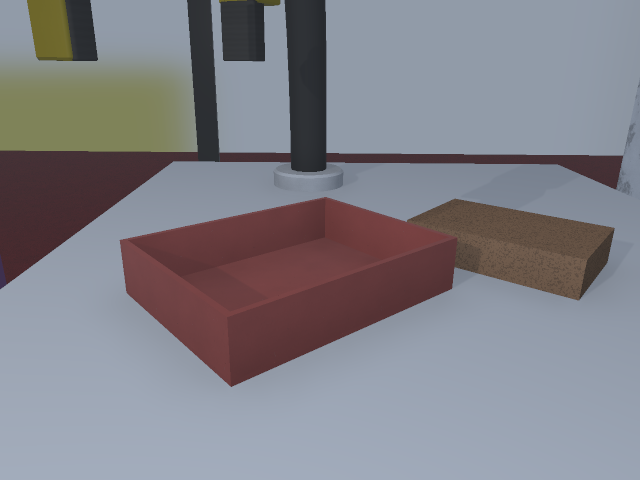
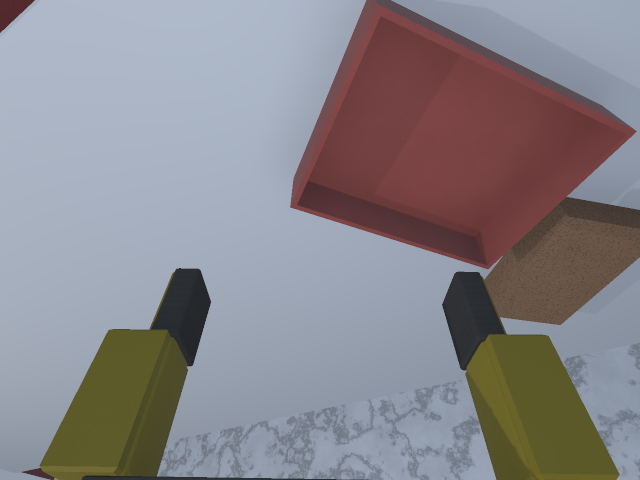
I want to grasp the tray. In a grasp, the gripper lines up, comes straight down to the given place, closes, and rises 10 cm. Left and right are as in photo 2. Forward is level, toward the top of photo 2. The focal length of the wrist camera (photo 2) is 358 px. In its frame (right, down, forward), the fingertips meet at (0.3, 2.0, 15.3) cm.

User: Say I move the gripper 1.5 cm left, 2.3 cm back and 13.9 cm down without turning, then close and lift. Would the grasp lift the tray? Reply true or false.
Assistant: true
